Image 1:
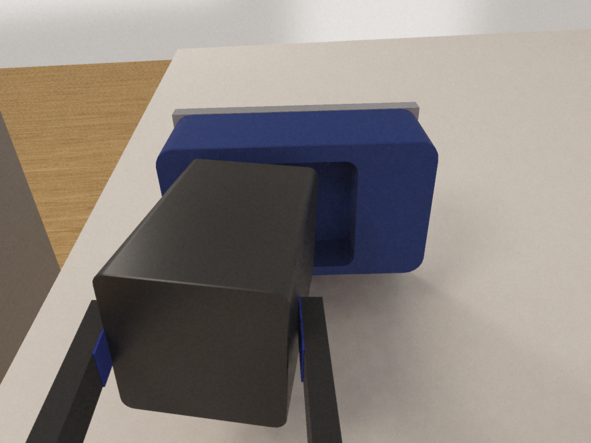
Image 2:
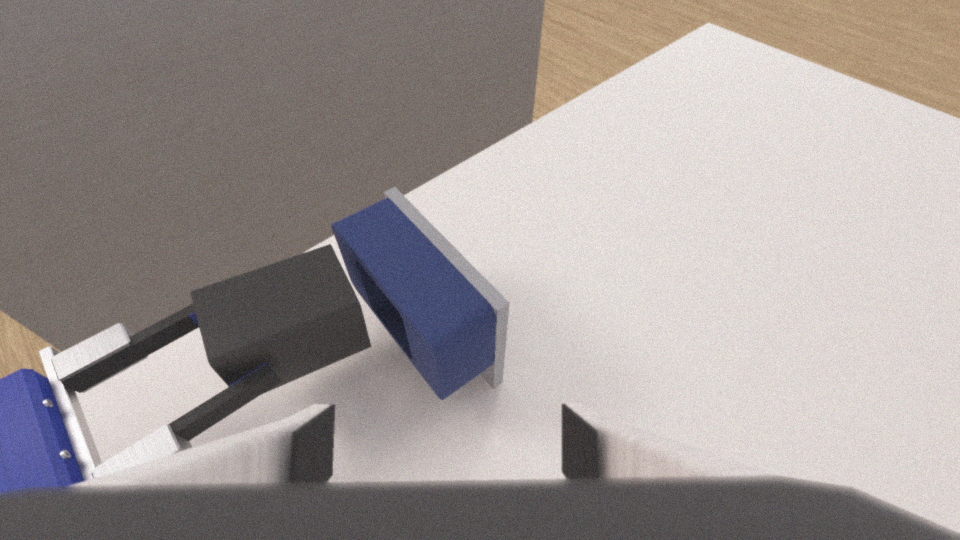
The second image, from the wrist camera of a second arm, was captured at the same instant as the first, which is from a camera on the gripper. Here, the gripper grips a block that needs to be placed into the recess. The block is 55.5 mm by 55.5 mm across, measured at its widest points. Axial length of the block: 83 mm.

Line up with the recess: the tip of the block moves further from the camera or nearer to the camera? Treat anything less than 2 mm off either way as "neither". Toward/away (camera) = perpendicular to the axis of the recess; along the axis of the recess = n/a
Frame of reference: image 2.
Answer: nearer
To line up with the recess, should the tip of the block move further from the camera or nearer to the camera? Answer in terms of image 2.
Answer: nearer
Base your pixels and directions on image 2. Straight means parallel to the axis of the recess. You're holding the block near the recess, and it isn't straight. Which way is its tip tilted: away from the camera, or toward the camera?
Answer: toward
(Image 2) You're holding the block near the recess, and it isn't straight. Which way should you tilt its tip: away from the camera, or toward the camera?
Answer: away
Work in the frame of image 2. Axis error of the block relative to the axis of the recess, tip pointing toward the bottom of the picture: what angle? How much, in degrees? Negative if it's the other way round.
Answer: 8.2
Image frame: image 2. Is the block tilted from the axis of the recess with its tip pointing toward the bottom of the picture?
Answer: yes
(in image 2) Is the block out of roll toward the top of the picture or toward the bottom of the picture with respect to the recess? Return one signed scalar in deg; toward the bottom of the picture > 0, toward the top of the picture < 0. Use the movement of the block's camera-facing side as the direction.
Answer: 2.8
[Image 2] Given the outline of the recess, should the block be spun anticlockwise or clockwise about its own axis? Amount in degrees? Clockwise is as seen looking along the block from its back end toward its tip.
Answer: 2.8 deg anticlockwise
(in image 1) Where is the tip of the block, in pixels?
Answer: (254, 219)
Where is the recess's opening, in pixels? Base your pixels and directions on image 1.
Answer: (294, 218)
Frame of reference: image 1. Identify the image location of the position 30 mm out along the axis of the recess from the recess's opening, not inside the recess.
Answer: (295, 256)
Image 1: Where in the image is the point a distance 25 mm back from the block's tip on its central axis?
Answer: (241, 250)
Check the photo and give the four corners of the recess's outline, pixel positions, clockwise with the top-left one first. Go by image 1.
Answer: (226, 164), (358, 161), (353, 265), (239, 268)
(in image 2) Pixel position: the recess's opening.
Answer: (384, 311)
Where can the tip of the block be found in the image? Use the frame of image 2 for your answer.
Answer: (351, 296)
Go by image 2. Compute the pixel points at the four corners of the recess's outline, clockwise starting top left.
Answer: (354, 256), (402, 316), (413, 362), (370, 307)
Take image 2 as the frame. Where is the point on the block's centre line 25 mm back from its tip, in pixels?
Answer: (314, 311)
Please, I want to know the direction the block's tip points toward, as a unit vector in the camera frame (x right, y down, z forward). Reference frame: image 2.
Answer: [0.86, -0.36, 0.36]
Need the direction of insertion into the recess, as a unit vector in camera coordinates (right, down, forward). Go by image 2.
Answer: [0.78, -0.48, 0.39]
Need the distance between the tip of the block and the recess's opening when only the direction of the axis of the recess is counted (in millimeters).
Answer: 13.3
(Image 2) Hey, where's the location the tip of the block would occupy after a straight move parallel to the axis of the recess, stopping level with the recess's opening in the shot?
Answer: (369, 286)
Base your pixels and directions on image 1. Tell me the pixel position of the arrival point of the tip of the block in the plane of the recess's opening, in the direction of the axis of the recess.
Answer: (256, 204)
